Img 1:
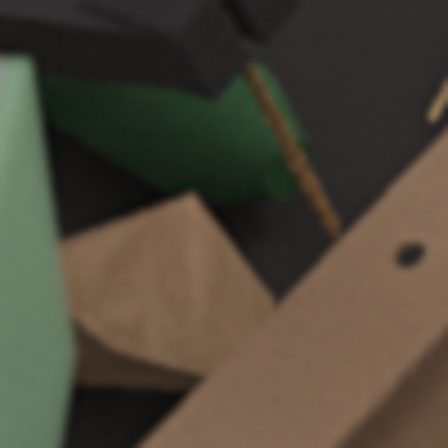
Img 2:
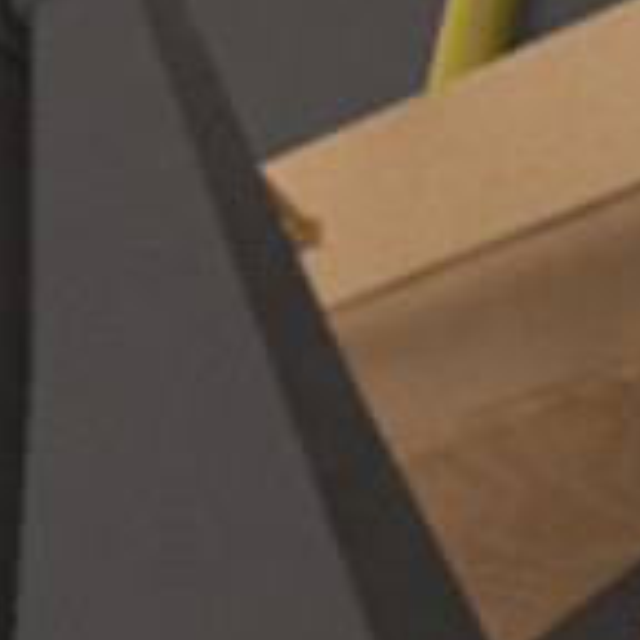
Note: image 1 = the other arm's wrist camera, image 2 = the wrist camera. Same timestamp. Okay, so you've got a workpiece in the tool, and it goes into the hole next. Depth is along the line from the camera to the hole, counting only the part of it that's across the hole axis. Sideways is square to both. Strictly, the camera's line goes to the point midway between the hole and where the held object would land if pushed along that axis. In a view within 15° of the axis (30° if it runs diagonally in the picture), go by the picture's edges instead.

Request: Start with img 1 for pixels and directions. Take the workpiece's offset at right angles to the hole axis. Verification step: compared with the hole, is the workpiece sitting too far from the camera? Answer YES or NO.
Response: YES

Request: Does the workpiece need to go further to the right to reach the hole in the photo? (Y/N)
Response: Y
